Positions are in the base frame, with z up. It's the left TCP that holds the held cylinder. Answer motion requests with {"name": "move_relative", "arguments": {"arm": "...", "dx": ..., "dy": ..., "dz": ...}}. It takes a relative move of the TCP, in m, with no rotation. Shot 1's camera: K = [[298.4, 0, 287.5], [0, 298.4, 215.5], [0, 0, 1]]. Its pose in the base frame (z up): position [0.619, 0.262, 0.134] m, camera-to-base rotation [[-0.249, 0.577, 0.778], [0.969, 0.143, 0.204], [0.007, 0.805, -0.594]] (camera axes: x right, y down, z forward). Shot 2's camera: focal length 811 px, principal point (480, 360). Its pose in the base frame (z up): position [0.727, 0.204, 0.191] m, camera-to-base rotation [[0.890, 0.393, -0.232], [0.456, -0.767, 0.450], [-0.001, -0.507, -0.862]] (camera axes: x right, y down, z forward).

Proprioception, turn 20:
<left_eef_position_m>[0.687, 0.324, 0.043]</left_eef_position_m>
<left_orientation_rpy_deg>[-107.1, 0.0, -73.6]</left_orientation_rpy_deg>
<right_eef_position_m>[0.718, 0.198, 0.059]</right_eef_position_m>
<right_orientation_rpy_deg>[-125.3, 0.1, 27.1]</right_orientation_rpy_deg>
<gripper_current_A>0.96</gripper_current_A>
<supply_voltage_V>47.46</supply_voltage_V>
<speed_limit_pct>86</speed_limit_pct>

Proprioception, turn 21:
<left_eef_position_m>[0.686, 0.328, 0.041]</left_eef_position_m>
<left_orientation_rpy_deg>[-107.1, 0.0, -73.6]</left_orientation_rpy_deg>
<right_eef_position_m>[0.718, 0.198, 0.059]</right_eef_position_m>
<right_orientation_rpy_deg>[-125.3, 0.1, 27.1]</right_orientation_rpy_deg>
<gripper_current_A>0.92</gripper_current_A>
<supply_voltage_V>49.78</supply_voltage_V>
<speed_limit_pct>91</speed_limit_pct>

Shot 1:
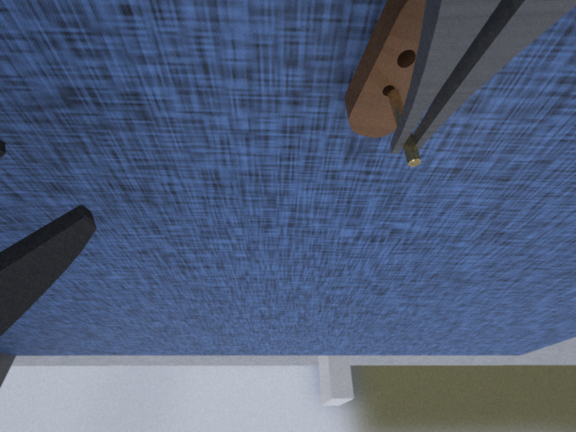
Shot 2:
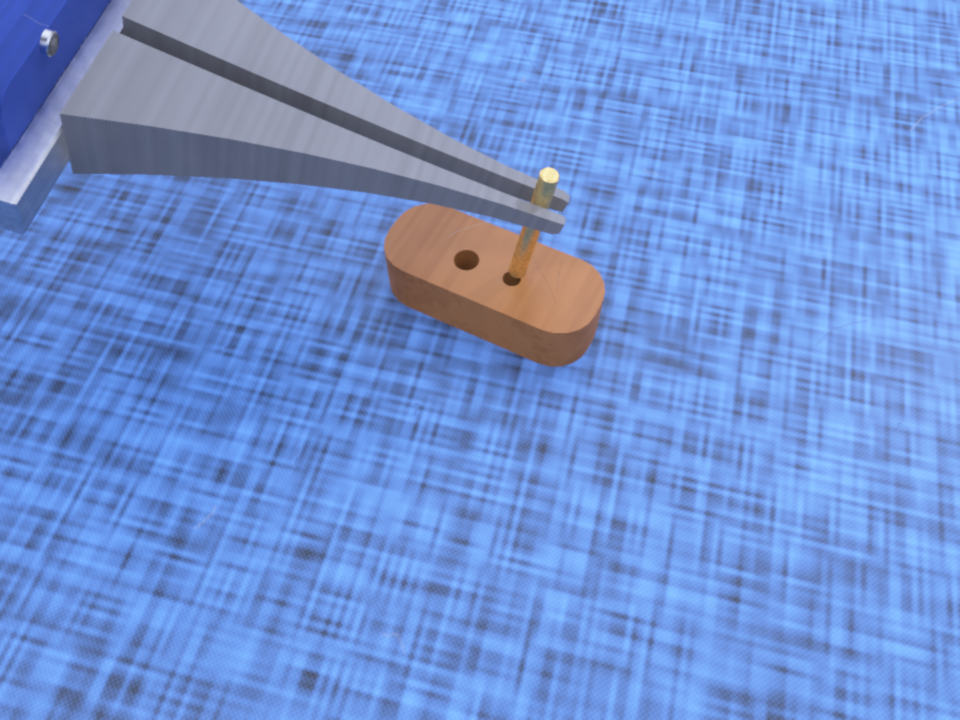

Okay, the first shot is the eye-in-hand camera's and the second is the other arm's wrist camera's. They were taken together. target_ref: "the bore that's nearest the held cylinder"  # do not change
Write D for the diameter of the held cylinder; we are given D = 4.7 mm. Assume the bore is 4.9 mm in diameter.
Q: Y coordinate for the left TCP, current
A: 0.328 m

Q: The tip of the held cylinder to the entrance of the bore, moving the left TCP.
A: {"name": "move_relative", "arguments": {"arm": "left", "dx": 0.000, "dy": -0.002, "dz": 0.000}}

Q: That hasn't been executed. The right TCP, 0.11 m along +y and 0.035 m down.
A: {"name": "move_relative", "arguments": {"arm": "right", "dx": 0.000, "dy": 0.110, "dz": -0.035}}

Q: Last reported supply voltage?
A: 49.78 V
